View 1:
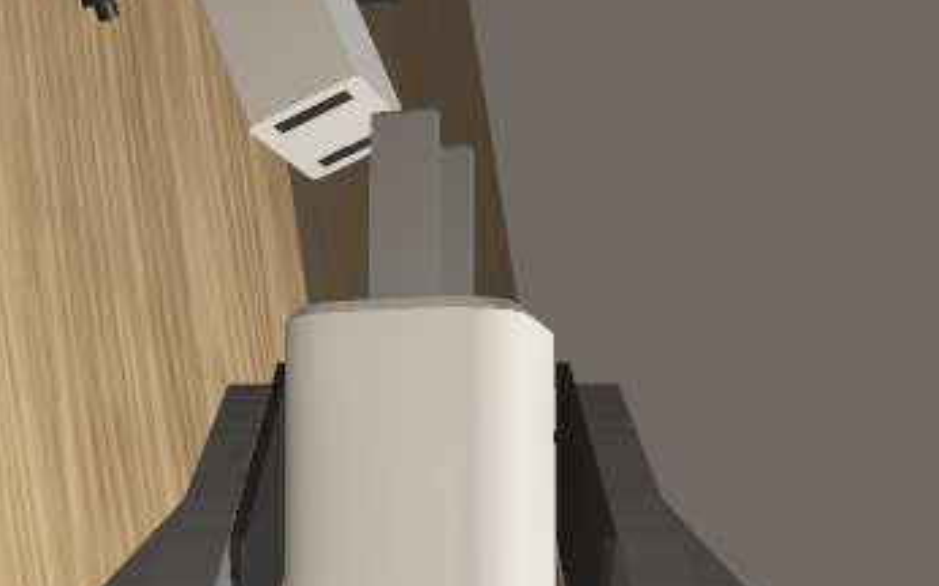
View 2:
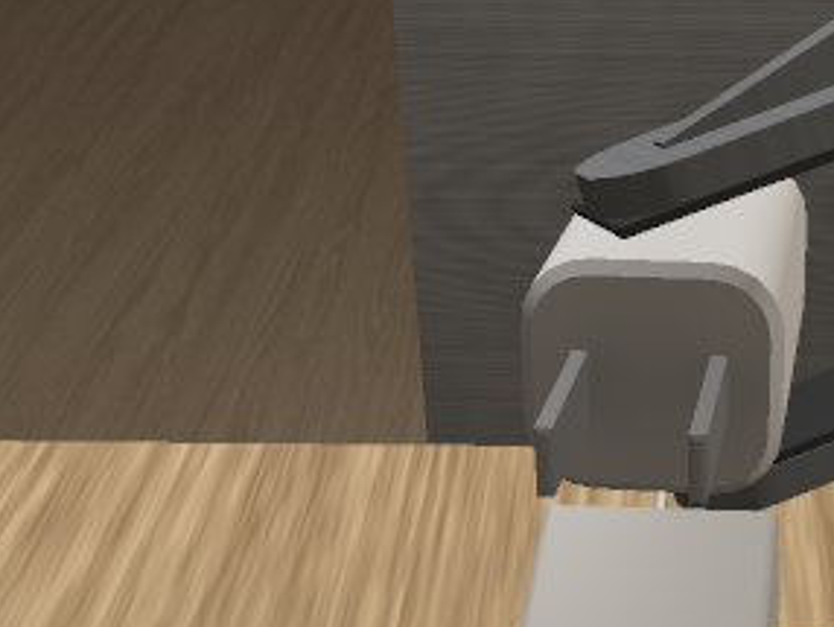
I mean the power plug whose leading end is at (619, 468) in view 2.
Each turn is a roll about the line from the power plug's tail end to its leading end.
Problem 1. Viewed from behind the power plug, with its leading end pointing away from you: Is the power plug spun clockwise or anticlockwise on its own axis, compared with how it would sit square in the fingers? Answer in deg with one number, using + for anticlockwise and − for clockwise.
16

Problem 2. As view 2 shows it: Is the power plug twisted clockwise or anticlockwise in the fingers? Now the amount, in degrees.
clockwise, 16°

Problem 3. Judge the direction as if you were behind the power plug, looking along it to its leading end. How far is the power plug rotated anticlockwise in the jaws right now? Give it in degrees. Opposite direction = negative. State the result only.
16

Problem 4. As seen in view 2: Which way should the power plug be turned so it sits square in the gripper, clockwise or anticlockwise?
anticlockwise
